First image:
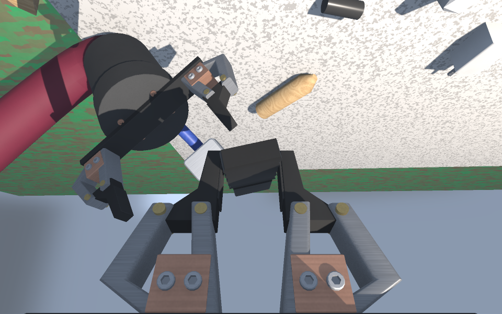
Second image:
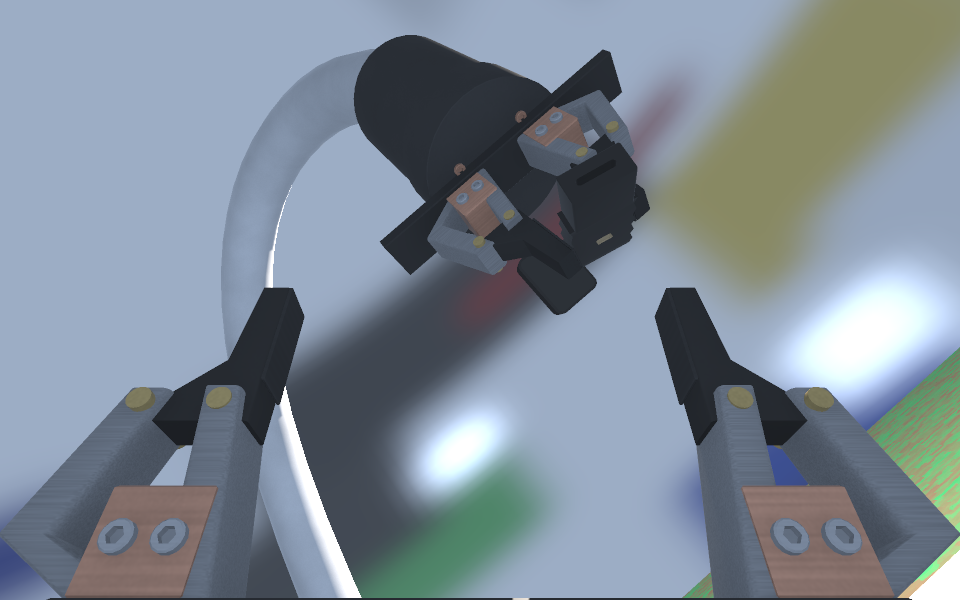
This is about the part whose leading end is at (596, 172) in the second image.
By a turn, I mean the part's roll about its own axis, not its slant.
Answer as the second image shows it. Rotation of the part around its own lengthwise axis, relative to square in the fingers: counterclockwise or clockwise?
Clockwise
